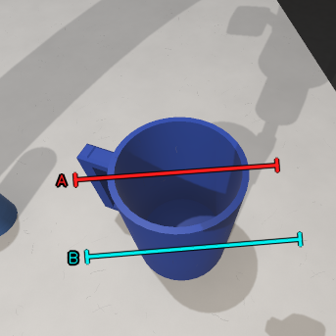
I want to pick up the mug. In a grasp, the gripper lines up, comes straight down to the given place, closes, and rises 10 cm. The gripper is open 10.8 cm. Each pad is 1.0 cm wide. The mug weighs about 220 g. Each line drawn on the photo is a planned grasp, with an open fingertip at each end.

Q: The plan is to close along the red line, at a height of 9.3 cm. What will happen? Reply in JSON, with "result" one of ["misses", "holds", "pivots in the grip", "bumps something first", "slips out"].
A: {"result": "holds"}
